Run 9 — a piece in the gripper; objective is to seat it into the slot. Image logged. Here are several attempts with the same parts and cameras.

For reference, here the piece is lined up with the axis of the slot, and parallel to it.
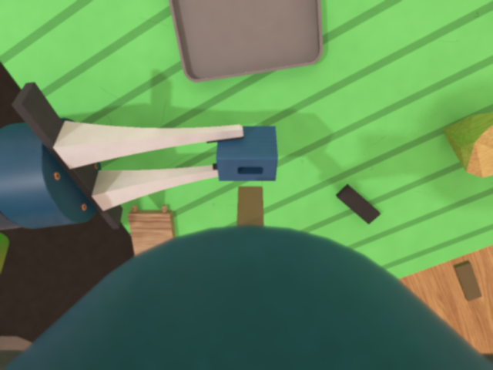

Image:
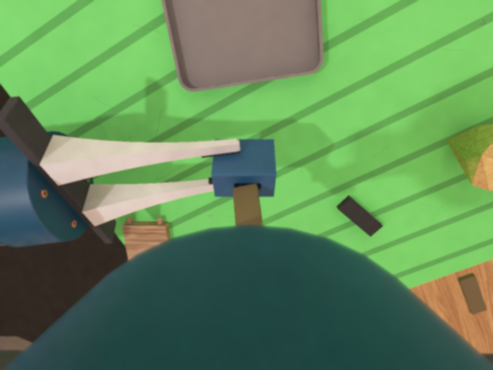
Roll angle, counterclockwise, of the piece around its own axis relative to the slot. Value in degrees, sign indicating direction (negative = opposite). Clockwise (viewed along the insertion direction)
+12
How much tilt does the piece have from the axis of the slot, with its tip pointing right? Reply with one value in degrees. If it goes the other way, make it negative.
-6
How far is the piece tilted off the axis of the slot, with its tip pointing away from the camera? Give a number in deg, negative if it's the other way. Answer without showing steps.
-2
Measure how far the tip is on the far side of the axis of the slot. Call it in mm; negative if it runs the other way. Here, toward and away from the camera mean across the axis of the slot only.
-0.8
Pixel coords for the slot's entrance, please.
[247, 186]

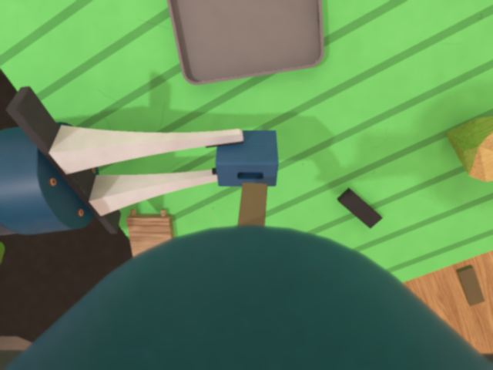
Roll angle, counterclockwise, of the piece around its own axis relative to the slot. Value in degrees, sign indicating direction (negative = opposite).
+1
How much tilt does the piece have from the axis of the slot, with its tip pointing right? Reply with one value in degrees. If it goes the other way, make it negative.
+5
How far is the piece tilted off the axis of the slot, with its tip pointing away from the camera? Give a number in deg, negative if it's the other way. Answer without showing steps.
-8
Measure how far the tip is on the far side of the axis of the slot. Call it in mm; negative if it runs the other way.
-3.5
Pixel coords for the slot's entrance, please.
[250, 175]

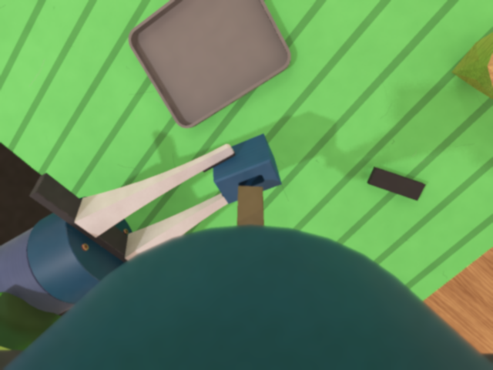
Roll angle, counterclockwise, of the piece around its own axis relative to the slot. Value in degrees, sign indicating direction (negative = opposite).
-25
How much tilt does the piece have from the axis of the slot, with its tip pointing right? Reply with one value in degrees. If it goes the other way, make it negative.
+7
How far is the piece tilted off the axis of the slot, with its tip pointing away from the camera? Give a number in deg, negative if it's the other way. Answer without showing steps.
-9
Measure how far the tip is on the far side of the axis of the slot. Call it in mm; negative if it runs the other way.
-1.9
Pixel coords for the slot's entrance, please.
[251, 182]

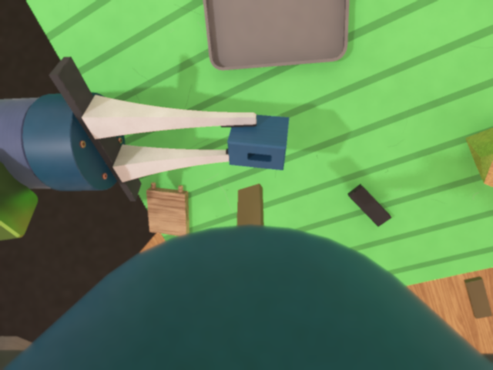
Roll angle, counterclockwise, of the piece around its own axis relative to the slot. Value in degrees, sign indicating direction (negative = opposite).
+26
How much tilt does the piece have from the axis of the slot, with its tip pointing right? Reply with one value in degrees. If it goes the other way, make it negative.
-8
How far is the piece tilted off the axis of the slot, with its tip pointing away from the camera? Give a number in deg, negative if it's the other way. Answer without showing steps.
+2
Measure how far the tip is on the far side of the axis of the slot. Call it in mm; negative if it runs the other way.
-0.7
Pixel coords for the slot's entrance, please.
[259, 157]

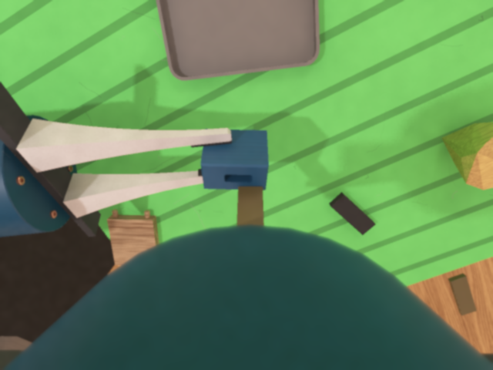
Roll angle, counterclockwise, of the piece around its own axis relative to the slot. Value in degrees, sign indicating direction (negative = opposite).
+2
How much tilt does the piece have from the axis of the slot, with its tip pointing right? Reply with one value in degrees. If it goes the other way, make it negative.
0
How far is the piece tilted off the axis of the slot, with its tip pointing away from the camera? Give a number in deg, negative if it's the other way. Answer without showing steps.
0
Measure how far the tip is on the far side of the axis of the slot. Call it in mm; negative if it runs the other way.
+9.5
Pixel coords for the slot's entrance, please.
[238, 178]

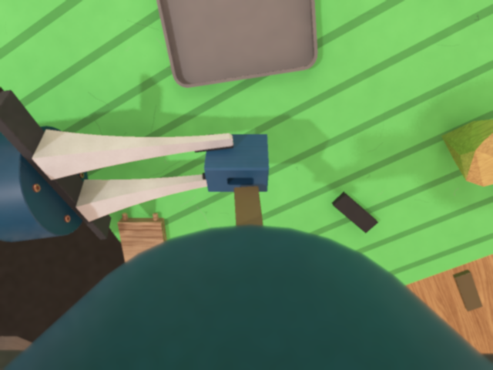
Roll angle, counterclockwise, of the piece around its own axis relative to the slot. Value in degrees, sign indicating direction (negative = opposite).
0
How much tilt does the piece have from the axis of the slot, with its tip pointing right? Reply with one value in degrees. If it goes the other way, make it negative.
-5
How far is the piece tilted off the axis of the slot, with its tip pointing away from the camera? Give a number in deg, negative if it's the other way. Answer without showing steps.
+1
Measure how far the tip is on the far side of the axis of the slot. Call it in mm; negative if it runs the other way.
+2.5
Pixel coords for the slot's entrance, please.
[240, 181]

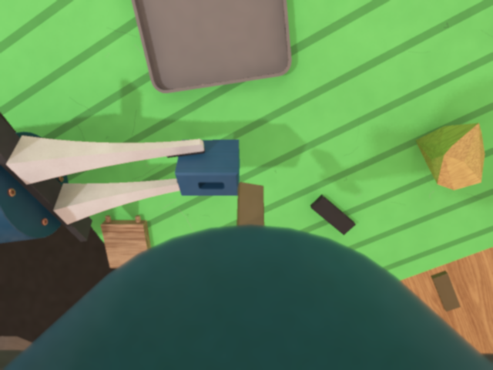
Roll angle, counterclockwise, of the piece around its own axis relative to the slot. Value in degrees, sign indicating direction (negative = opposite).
-16
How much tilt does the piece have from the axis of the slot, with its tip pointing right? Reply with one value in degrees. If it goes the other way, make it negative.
0
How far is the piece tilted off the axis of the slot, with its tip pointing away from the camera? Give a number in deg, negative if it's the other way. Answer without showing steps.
-6
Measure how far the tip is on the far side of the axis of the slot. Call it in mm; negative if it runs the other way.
-9.3
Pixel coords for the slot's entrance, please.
[211, 185]
